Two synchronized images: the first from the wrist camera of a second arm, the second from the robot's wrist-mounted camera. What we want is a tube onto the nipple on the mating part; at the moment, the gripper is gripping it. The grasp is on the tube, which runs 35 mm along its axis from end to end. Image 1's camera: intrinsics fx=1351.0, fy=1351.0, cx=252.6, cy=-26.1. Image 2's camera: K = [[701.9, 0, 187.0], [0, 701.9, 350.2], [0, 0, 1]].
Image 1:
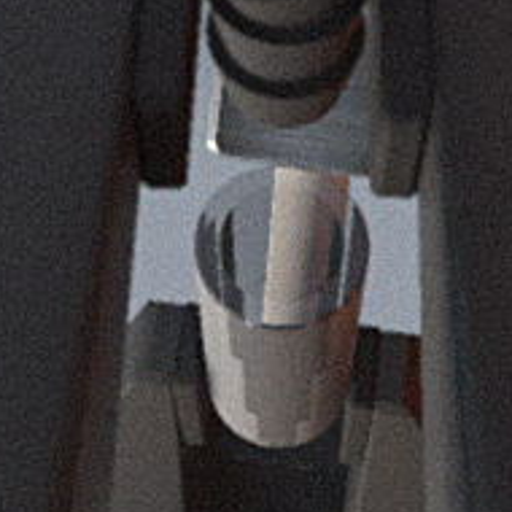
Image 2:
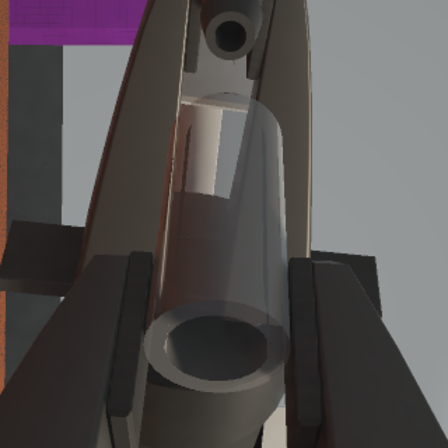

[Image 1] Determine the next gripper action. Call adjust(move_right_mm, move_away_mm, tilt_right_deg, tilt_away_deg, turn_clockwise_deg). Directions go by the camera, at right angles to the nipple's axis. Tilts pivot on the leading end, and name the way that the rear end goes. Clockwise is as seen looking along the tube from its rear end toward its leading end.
adjust(0.0, 0.0, 0, 0, 0)

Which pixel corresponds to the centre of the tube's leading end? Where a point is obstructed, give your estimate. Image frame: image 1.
x=281, y=242

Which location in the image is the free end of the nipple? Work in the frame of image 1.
x=284, y=76

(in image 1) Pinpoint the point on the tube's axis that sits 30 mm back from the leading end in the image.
x=279, y=358

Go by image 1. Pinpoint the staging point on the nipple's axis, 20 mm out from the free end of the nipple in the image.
x=282, y=202

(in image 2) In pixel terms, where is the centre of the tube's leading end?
x=225, y=142

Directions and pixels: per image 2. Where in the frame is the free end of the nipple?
x=230, y=36

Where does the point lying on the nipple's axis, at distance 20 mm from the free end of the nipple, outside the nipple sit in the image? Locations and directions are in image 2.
x=227, y=108

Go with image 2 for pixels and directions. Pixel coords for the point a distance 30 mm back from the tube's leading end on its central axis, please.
x=218, y=310

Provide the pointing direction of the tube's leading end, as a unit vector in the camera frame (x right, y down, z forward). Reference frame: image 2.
[0.06, -0.78, 0.62]

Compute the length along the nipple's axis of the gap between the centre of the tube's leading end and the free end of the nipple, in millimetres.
28.1 mm

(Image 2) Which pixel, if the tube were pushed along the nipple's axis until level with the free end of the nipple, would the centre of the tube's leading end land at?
x=230, y=36

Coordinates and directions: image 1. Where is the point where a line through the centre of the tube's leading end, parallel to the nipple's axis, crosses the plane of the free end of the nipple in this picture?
x=285, y=76
